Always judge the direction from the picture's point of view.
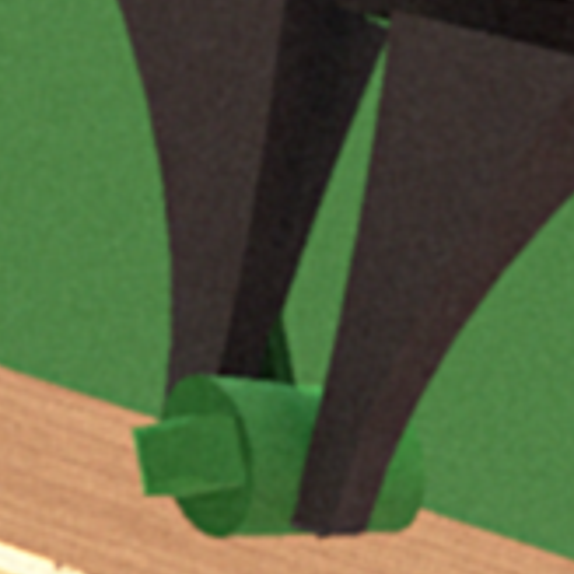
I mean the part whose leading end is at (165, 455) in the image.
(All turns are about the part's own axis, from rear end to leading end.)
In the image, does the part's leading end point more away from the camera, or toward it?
Toward
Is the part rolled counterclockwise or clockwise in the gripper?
Counterclockwise
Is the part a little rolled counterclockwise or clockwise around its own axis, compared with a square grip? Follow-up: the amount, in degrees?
Counterclockwise, 27°
